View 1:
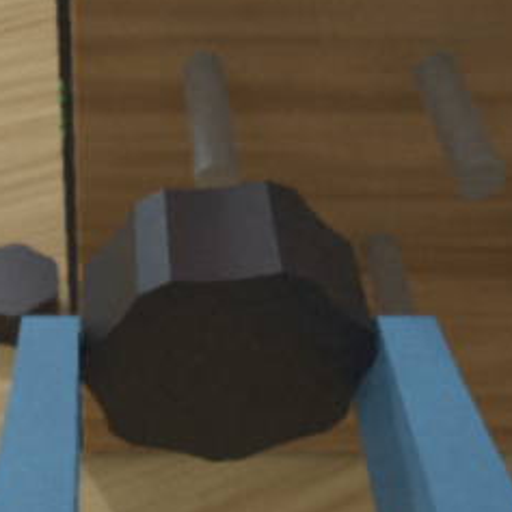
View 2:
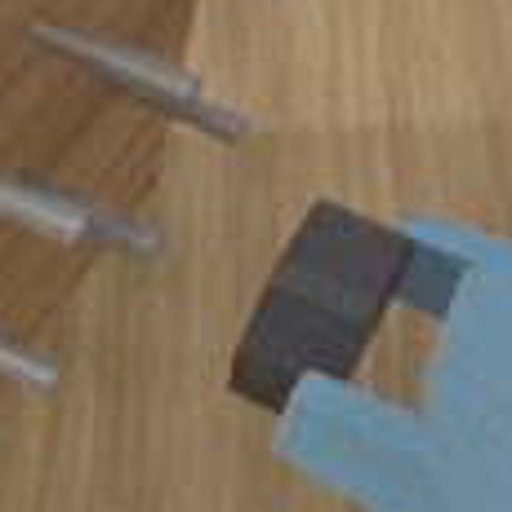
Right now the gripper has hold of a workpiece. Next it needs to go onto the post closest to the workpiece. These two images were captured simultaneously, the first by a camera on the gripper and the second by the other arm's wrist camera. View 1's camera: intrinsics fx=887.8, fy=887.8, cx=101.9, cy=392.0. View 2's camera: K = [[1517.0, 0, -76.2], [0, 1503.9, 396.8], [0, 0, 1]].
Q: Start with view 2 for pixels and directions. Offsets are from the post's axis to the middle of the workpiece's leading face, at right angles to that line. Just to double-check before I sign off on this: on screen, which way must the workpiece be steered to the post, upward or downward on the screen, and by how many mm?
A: Downward, 3.9 mm

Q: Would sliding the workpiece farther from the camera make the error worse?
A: No
